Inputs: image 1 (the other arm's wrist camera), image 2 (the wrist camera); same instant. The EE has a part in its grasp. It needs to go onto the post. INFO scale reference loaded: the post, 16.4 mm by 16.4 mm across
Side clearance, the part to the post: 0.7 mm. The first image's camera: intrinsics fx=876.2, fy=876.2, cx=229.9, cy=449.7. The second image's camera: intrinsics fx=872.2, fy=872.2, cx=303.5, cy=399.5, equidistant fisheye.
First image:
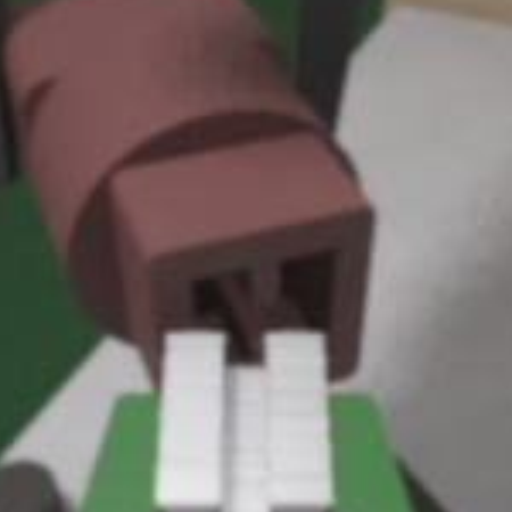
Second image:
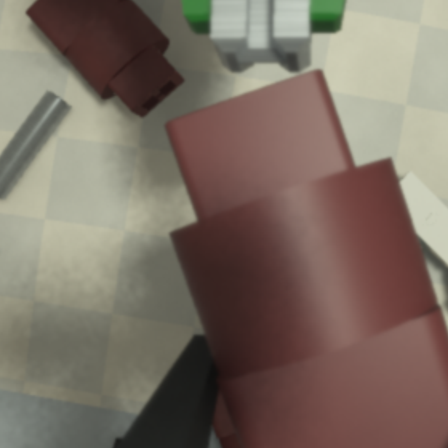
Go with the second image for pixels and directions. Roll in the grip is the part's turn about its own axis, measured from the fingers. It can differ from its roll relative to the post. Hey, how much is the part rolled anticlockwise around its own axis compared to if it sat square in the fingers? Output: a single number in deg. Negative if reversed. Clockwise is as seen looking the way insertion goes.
-2
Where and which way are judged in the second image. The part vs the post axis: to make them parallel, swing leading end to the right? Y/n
Yes
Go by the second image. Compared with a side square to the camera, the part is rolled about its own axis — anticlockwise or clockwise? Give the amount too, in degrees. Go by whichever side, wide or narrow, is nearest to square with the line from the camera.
Anticlockwise, 3°
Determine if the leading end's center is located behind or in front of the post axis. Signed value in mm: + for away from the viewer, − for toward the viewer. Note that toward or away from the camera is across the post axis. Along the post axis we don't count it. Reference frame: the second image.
1.0
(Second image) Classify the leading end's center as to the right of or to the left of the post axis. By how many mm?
Left, 2.4 mm
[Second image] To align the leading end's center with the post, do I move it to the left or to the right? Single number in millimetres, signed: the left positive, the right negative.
-2.4
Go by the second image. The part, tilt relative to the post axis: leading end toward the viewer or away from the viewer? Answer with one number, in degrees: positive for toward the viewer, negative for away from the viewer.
7
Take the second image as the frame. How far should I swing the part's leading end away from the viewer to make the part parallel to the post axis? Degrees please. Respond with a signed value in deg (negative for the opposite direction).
7
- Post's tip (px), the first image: (244, 368)
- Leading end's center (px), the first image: (265, 324)
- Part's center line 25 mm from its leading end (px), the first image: (202, 213)
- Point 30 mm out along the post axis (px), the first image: (245, 191)
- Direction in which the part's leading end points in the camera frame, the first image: [0.32, 0.70, -0.63]
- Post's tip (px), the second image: (262, 62)
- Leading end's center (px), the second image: (248, 103)
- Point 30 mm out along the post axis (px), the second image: (258, 229)
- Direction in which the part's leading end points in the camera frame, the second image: [-0.32, -0.92, -0.21]
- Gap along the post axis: 7.4 mm
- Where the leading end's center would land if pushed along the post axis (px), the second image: (249, 63)
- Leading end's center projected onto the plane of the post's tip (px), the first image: (265, 372)
